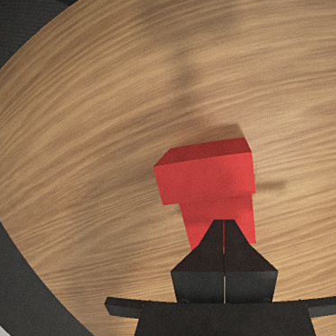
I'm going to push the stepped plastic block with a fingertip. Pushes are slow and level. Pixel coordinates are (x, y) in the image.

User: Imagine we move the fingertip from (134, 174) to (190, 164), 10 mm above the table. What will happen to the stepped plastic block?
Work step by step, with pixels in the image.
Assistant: In the image, it goes mostly right.
The center of mass is at (211, 186).
The push's line passes above the center of mass.
Pushing right, above the center of mass, turns it clockwise.
Answer: It slides, and turns clockwise by about 20° (seen from above).
